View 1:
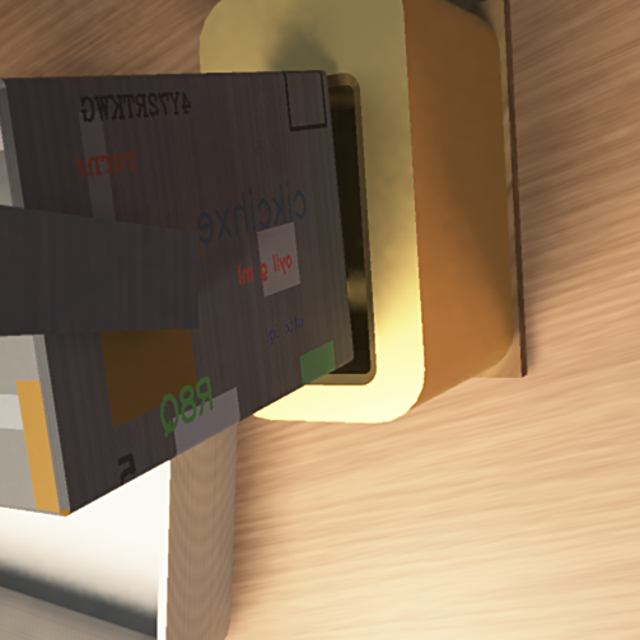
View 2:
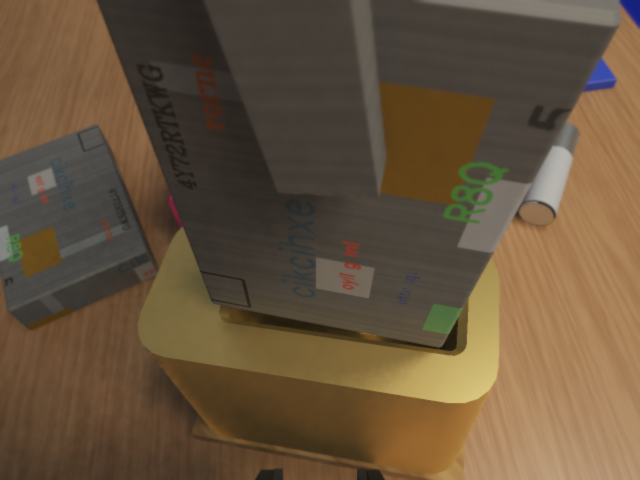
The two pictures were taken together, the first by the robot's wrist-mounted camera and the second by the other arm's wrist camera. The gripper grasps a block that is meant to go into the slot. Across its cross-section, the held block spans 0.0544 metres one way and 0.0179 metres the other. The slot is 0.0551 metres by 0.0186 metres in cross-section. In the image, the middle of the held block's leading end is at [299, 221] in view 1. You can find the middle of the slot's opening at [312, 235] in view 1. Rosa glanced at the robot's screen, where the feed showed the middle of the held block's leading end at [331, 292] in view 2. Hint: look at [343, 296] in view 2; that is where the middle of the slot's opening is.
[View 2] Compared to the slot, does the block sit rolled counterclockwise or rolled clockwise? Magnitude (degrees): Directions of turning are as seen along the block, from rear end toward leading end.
0.6° clockwise
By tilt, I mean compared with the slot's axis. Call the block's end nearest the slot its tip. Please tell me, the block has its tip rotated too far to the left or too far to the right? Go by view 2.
Too far to the left.
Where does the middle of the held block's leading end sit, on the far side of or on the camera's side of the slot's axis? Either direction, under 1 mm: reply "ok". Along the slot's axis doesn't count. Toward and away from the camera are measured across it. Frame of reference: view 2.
ok
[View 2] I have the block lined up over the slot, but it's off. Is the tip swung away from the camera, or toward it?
Away from the camera.
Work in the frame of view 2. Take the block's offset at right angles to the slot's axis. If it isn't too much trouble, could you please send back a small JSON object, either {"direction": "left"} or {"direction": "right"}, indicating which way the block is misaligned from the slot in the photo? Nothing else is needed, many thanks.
{"direction": "left"}
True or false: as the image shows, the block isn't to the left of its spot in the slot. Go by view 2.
False
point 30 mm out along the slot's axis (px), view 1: [238, 241]
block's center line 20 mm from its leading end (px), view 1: [246, 236]
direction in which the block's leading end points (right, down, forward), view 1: [0.61, -0.22, 0.76]
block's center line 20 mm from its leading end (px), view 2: [333, 249]
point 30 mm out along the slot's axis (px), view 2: [337, 221]
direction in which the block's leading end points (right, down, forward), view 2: [-0.01, 0.53, 0.85]
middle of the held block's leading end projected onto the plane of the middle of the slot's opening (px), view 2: [331, 299]
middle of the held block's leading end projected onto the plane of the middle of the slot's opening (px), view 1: [306, 221]
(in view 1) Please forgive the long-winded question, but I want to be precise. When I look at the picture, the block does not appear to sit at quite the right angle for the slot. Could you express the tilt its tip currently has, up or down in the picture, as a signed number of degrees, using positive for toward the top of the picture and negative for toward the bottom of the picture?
+5.7°
